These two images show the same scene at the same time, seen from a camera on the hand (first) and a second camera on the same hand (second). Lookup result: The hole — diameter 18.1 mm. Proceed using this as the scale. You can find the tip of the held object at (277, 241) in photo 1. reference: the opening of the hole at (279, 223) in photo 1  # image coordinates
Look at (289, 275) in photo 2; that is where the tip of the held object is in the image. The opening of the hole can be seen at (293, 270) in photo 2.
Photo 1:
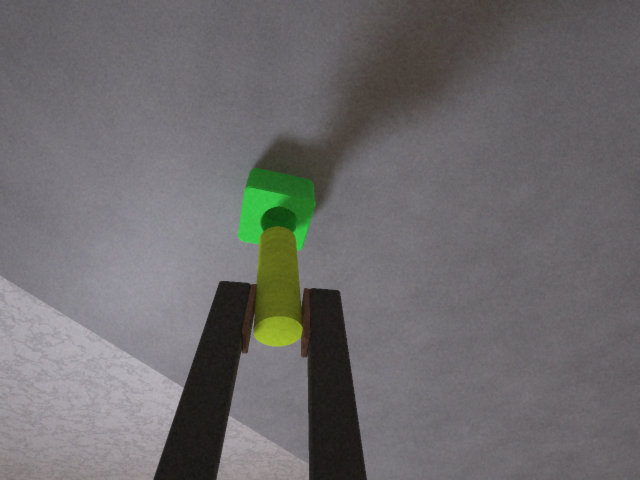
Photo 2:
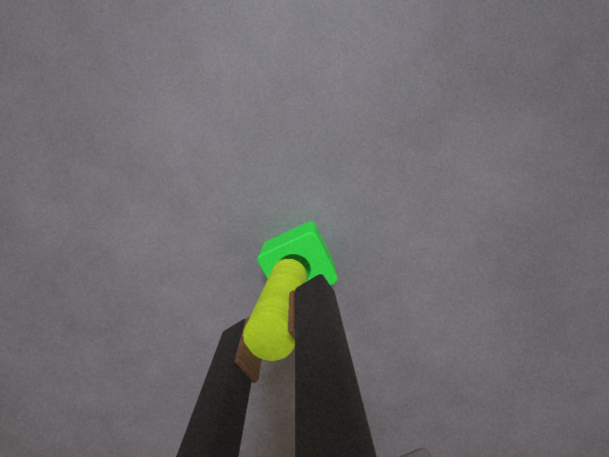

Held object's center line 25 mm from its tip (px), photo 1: (278, 278)
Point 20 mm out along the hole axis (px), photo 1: (277, 246)
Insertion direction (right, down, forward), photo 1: [-0.03, -0.59, 0.81]
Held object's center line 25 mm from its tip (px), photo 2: (281, 299)
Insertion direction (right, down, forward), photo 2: [0.05, -0.31, 0.95]
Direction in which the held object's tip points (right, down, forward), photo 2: [0.12, -0.29, 0.95]
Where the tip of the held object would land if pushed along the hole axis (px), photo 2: (290, 266)
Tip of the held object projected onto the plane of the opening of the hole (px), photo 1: (278, 228)
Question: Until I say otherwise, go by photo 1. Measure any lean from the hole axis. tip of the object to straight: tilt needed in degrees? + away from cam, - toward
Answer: +3°
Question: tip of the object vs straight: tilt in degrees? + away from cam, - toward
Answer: -3°
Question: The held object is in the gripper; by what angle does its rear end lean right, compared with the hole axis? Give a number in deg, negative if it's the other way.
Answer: 3
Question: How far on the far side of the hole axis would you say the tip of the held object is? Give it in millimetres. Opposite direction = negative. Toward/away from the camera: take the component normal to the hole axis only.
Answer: 3.2
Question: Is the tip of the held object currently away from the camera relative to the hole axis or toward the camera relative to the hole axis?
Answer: Away
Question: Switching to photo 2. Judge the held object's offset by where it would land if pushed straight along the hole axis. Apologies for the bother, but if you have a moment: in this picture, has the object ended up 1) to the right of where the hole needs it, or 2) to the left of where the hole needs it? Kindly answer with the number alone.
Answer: 2
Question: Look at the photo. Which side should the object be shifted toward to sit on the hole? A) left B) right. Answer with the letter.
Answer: B
